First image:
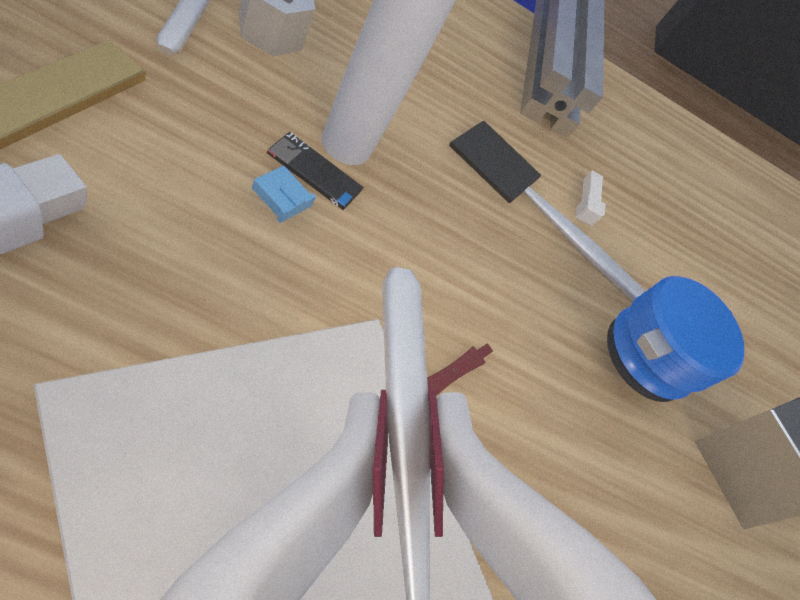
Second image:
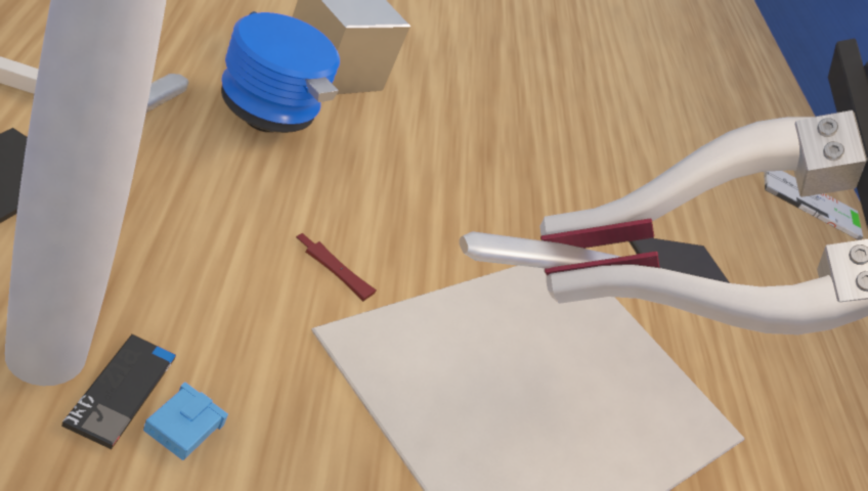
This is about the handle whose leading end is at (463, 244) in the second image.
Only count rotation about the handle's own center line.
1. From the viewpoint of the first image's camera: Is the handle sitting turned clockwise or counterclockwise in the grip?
Clockwise
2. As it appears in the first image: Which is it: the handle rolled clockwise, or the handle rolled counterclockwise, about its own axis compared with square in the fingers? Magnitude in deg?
Clockwise, 24°
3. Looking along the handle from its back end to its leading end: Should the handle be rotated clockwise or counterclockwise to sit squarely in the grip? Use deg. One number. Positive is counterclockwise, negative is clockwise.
24
